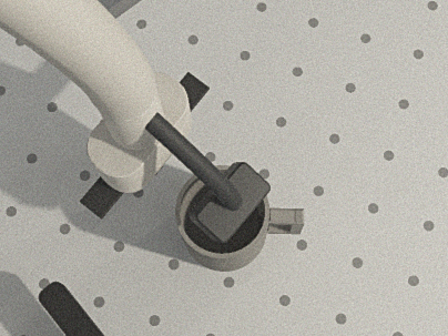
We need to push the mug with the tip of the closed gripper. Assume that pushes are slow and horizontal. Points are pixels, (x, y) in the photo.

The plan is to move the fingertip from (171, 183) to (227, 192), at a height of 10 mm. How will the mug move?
It slides, and turns clockwise by about 20° (seen from above).

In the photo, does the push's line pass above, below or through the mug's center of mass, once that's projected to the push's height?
Above it

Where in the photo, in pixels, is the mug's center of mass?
(231, 222)

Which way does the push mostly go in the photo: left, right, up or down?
right
